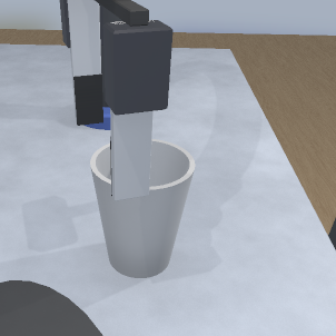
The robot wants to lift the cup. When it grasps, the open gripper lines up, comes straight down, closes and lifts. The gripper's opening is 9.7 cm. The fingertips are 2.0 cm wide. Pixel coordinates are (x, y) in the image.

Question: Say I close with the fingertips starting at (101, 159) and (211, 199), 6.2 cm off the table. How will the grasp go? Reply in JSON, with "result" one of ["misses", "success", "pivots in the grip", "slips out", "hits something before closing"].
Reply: {"result": "success"}
